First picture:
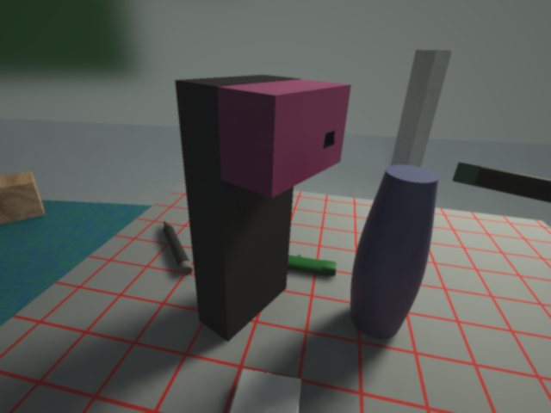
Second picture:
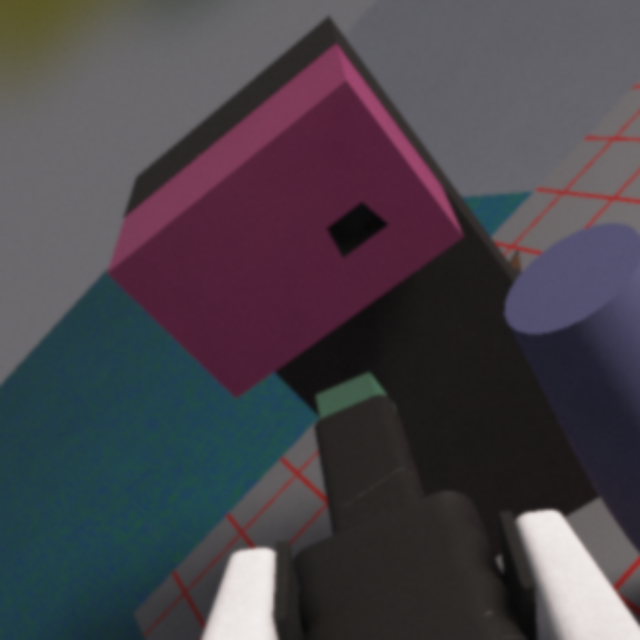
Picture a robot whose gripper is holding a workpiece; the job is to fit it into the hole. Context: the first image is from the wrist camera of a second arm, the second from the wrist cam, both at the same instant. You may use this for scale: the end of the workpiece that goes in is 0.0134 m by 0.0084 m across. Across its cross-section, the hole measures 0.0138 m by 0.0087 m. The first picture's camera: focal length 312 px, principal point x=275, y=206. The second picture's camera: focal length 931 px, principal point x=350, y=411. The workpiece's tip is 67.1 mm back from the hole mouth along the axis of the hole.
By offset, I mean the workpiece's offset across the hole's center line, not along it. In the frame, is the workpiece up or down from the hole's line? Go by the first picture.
It's down from the line in the frame.
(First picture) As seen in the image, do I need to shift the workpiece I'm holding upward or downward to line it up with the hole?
upward
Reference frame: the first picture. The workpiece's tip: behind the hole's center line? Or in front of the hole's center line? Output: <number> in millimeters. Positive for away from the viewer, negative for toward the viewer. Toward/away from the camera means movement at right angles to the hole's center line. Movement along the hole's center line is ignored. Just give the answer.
-7
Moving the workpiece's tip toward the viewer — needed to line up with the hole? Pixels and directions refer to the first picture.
no
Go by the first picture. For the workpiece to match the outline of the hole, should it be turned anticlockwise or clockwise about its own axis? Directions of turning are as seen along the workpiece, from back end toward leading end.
anticlockwise
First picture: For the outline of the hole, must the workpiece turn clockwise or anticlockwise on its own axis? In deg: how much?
anticlockwise, 15 deg
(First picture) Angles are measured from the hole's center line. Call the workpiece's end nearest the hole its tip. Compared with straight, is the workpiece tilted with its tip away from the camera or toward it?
It's tilted with its tip toward the camera.
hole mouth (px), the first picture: x=329, y=139
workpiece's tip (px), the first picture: x=455, y=171
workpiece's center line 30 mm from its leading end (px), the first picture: x=539, y=188
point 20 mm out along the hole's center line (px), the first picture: x=362, y=146
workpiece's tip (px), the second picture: x=351, y=400
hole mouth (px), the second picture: x=355, y=228
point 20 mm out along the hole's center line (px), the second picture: x=362, y=264
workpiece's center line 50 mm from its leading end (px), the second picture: x=398, y=593
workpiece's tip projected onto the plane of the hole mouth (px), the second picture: x=329, y=246
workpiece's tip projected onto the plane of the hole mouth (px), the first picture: x=323, y=141
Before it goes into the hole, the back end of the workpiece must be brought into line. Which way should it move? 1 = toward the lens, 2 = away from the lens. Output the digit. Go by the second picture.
2
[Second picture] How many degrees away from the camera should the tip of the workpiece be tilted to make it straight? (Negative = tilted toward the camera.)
-2°
